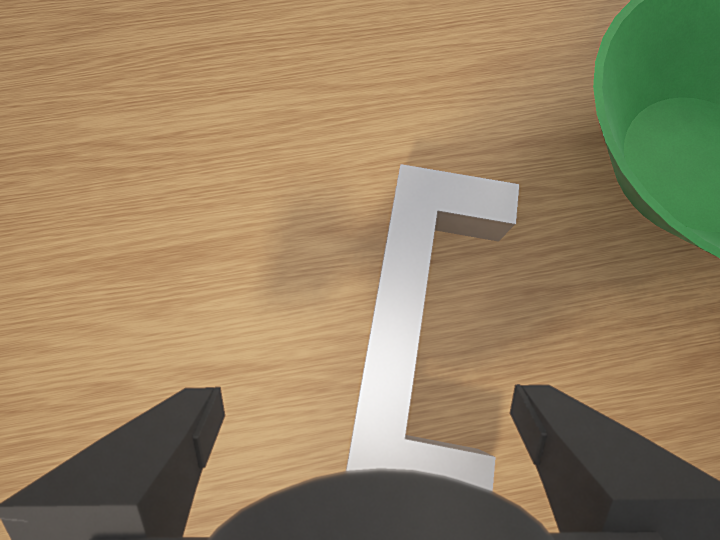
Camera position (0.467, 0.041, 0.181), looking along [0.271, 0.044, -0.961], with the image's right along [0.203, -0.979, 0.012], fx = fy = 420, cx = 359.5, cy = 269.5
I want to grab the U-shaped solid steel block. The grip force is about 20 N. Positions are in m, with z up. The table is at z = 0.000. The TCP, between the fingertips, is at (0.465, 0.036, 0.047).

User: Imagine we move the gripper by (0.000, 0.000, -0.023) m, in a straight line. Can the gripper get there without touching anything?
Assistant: Yes
